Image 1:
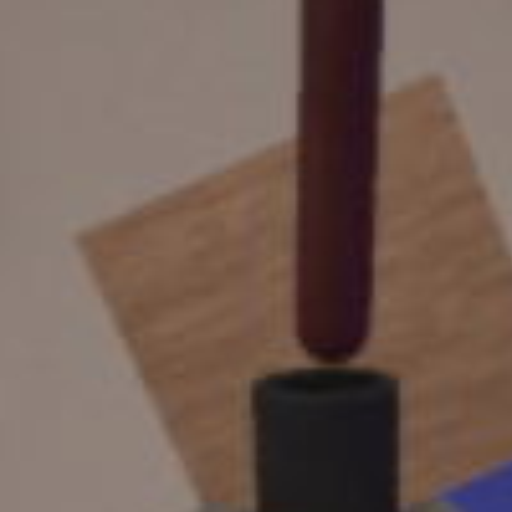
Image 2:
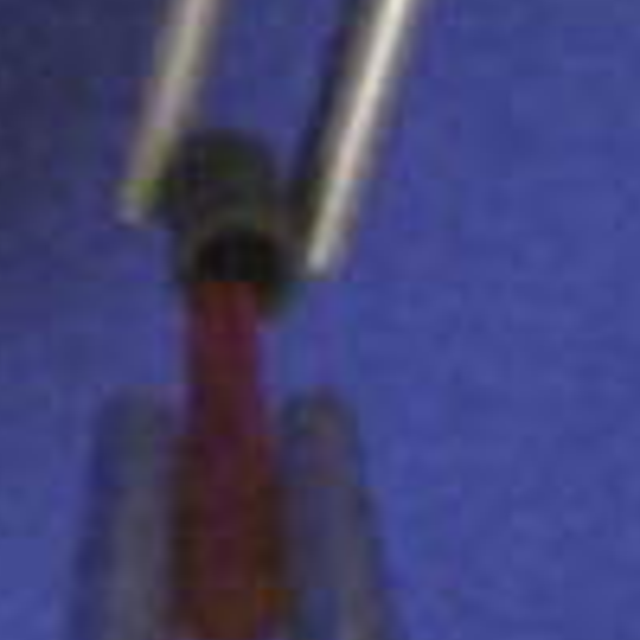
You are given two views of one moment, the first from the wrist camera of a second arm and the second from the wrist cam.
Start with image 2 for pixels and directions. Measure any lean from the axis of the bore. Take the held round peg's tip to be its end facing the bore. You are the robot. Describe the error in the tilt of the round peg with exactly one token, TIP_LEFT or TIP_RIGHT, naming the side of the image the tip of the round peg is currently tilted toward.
TIP_RIGHT

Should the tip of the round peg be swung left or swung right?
It should be swung left.

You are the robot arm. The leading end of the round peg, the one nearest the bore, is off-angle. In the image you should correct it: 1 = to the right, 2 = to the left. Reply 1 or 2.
2

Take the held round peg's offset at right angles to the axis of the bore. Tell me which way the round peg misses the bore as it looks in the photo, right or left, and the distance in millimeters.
Left, 2.1 millimeters

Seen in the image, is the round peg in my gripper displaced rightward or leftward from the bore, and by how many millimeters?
Leftward, 2.1 mm

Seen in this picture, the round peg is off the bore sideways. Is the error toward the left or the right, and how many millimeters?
Toward the left, 2.1 mm

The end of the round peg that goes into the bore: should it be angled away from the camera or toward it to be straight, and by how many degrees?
Toward the camera, 2°

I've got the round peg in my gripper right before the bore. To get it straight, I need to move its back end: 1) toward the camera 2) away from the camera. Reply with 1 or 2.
2

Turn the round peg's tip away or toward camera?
toward

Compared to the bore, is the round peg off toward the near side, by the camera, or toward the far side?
Toward the far side, 3.1 mm.
